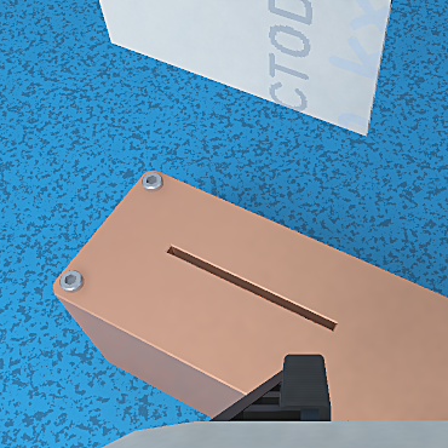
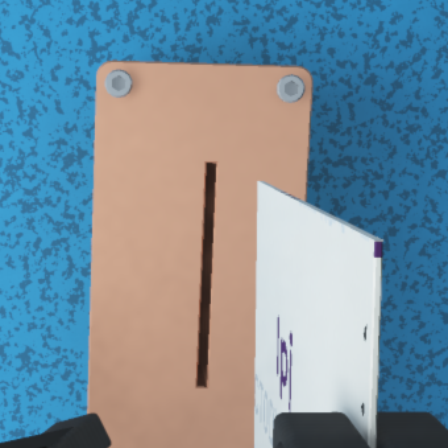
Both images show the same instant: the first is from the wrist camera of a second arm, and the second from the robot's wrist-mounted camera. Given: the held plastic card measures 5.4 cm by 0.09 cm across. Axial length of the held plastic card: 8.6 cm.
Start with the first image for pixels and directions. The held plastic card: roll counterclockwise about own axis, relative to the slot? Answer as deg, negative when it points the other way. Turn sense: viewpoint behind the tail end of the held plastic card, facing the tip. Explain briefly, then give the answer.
Across its tip, its midline runs from (118, 44) to (359, 132)
Matched to the slot, that would run from (121, 41) to (357, 136)
So it's rolled about 2° counterclockwise
Answer: +2

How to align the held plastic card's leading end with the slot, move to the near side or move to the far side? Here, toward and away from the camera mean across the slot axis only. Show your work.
Tip at (233, 86), slot at (248, 285)
Gap along the axis ≈ 69.7 mm
Pushed straight in, it lands at (257, 273)
Its miss has a component of 11.2 px to the far side
Scale that way ≈ 2.98 px/mm
Offset = 11.2 / 2.98 = 3.8 mm
Answer: Near side

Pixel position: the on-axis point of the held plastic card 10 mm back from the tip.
(229, 40)

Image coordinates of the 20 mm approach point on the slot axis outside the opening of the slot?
(242, 248)

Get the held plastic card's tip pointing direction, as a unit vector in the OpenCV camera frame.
[-0.02, 0.49, 0.87]

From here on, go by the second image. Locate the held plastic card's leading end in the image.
(257, 329)

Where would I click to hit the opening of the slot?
(206, 276)

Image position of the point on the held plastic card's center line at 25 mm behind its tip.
(279, 361)

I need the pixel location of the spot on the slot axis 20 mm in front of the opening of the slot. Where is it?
(212, 288)

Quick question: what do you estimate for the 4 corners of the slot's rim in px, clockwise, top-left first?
(206, 162), (216, 163), (206, 387), (197, 386)

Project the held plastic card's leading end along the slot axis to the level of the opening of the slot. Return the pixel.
(226, 278)

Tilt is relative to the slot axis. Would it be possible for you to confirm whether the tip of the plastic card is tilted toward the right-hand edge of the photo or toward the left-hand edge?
It is tilted toward the left-hand edge.

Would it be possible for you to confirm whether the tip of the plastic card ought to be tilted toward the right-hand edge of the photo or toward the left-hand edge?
It ought to be tilted toward the right-hand edge.
